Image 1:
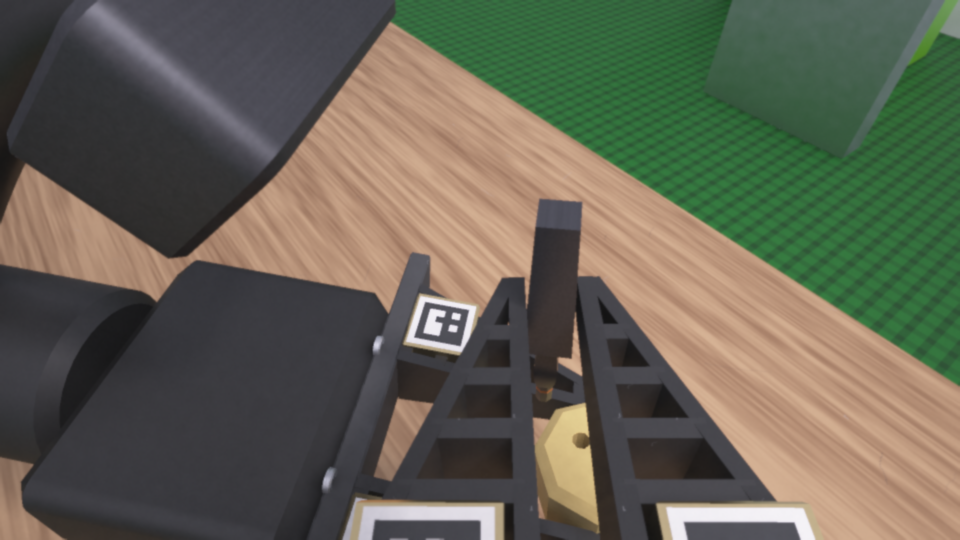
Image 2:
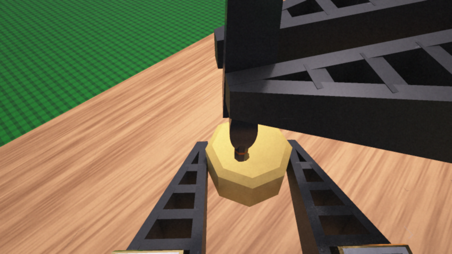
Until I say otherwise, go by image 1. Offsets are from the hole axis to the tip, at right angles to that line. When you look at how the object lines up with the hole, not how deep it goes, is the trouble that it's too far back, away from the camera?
Yes
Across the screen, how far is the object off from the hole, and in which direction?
9.1 mm to the left
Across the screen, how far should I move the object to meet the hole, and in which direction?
9.1 mm to the right
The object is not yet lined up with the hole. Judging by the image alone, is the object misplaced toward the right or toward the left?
Toward the left
